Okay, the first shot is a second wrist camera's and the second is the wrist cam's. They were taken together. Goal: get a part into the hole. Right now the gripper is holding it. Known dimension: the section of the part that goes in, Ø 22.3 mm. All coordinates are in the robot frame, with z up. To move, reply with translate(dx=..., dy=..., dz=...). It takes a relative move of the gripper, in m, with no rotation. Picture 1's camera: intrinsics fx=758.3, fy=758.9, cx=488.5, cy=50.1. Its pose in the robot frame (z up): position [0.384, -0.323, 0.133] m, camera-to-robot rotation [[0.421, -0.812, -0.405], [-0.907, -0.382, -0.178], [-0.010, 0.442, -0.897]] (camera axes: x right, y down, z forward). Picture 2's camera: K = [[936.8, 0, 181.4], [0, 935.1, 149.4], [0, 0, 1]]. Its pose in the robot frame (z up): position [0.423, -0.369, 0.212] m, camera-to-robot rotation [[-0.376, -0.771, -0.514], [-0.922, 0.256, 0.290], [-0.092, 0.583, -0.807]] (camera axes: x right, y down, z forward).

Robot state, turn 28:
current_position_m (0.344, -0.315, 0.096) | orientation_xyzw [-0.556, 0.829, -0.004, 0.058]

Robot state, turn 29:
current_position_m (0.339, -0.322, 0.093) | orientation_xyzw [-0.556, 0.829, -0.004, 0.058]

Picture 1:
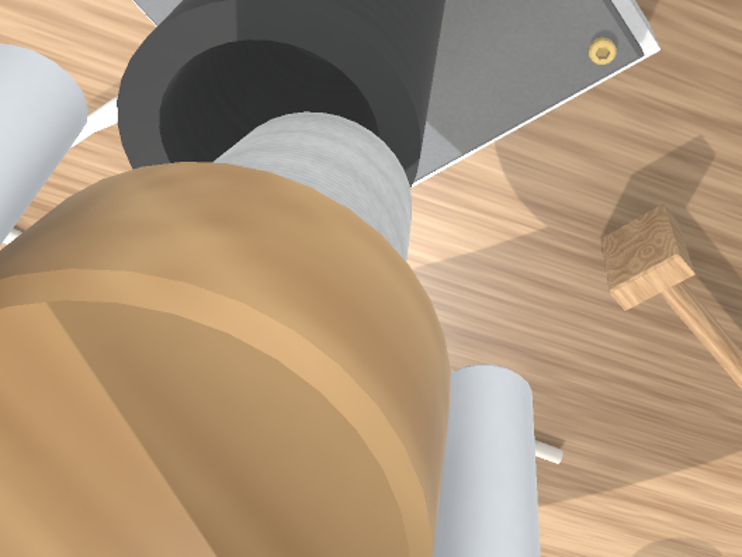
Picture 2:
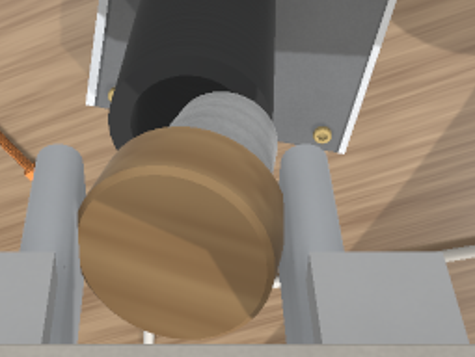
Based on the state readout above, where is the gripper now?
(0.339, -0.322, 0.093)

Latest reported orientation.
[-0.556, 0.829, -0.004, 0.058]

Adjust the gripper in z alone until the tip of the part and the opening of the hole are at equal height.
translate(dx=0.000, dy=0.000, dz=-0.005)

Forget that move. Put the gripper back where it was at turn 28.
translate(dx=0.005, dy=0.007, dz=0.003)

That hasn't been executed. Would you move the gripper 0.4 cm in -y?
translate(dx=0.000, dy=-0.004, dz=0.000)
